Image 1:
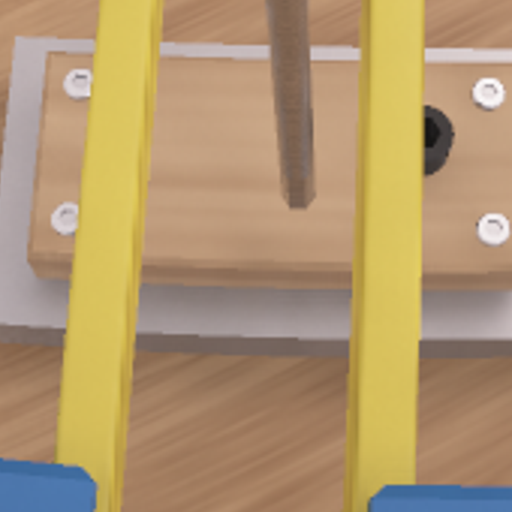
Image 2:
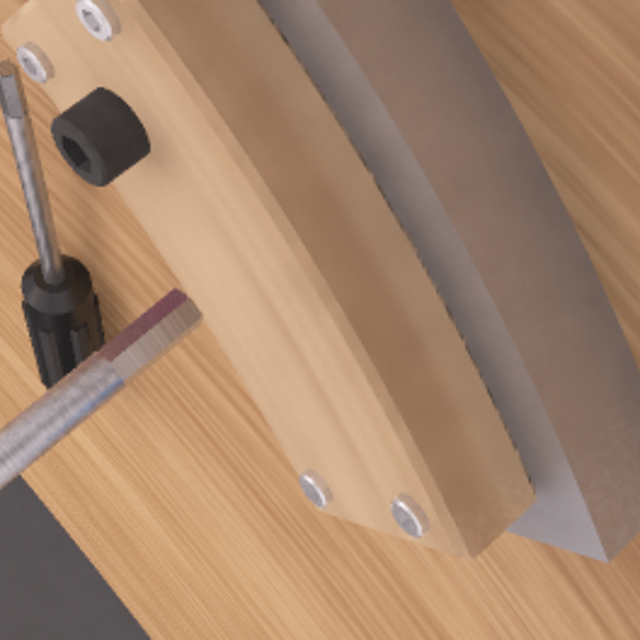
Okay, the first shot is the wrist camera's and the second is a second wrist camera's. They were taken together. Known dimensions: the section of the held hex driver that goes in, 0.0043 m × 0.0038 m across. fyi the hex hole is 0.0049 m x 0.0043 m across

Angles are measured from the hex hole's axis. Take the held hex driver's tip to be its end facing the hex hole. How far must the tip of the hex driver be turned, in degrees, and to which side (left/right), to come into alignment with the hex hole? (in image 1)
3.9 degrees, left
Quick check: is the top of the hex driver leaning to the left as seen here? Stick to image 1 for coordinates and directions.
Yes.
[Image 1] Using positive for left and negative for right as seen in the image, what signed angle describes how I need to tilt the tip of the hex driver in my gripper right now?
3.9°
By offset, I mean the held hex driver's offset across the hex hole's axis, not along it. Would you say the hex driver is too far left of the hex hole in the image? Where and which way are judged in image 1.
Yes
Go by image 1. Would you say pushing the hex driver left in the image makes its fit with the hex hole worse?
Yes
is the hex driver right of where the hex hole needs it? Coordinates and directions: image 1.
no
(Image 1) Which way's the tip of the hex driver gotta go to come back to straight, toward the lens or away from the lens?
Away
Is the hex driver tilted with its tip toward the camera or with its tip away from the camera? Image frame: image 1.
It's tilted 5.6° with its tip toward the camera.
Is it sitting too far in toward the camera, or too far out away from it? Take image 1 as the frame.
Too far in toward the camera
